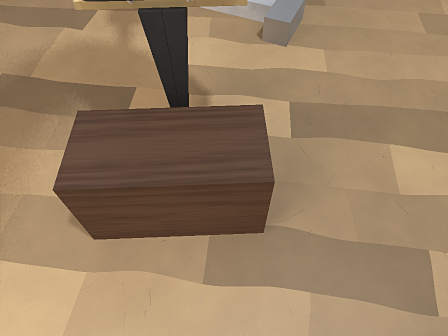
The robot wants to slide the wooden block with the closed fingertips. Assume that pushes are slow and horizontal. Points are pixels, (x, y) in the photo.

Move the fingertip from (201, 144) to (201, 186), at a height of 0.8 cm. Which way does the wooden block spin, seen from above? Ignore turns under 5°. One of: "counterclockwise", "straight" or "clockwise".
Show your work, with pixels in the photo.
In the photo, it goes mostly down.
The center of mass is at (175, 174). Projected to the push's height, it's at (179, 194).
The push's line passes right of the center of mass.
Pushing down, right of the center of mass, turns it clockwise.
Answer: clockwise
